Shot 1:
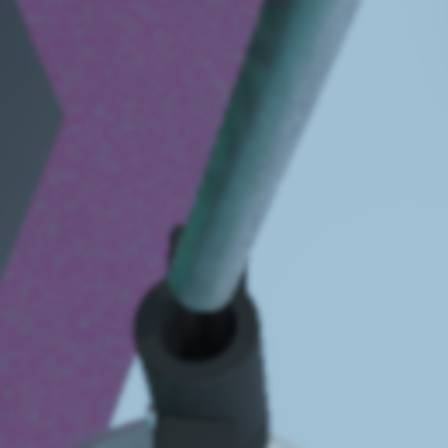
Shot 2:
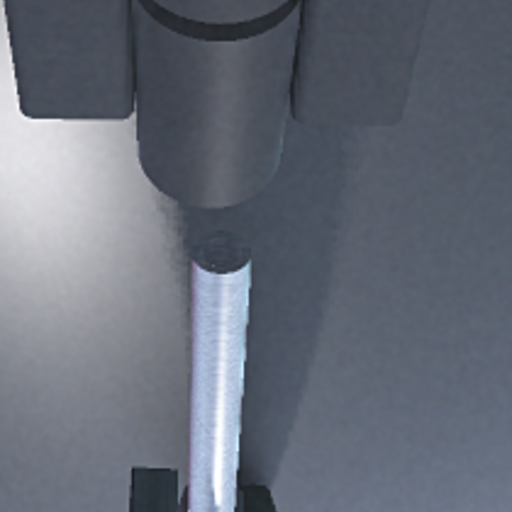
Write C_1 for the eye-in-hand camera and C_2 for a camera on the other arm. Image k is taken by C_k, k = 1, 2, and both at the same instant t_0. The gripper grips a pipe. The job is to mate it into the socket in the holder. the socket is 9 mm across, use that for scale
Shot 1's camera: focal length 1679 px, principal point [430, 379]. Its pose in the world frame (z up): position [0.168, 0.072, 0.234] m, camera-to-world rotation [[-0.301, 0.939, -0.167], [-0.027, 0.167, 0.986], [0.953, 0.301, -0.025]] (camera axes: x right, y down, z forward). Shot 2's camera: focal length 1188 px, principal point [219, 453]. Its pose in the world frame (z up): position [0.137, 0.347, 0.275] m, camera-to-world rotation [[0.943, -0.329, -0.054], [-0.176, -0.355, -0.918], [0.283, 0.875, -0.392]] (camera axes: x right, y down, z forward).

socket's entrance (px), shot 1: [196, 325]
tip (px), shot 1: [201, 279]
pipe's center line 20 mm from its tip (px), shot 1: [237, 189]
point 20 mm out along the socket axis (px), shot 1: [181, 243]
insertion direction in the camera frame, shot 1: [-0.05, 0.37, 0.93]
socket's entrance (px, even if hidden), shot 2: [209, 150]
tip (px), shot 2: [221, 252]
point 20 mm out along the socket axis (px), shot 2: [203, 259]
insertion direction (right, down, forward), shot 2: [0.04, -0.38, -0.92]
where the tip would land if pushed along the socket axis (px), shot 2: [227, 165]
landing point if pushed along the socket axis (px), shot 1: [212, 341]
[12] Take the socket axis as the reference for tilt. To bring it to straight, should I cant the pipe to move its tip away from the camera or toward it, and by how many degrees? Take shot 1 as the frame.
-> Tip toward the camera, 3°
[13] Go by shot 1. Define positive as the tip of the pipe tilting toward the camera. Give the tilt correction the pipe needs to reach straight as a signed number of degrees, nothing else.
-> 3
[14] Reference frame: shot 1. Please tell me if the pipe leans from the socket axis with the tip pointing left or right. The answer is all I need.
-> left
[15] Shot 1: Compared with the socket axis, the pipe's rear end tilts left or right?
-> right
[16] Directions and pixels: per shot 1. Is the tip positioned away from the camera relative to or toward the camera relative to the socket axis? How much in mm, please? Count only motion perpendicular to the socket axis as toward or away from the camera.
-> 2 mm toward
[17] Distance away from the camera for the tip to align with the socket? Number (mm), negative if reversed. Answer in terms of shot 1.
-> 2
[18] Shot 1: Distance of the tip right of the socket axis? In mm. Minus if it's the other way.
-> 1
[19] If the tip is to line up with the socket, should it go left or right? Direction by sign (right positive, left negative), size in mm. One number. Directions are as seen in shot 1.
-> -1
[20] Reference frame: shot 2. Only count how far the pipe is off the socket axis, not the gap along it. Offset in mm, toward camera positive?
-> 2 mm
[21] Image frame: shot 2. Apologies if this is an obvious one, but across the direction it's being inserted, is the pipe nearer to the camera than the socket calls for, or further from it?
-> nearer
